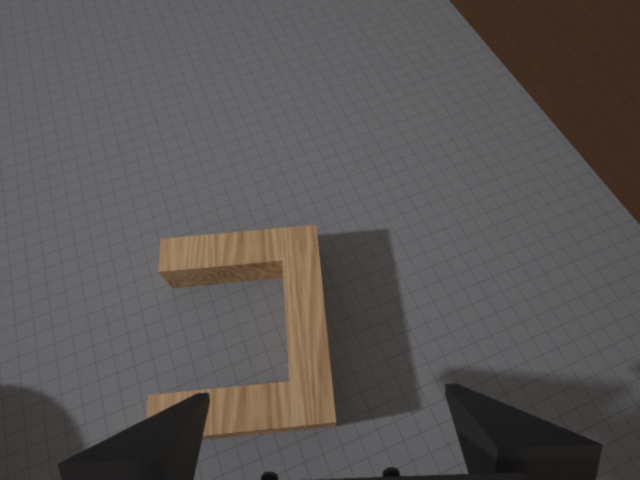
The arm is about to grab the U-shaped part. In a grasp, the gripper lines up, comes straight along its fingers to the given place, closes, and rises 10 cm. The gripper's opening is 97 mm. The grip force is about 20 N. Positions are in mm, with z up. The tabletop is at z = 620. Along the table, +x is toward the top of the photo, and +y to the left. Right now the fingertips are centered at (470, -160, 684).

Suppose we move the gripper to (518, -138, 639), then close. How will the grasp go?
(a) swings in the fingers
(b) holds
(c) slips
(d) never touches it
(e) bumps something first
b
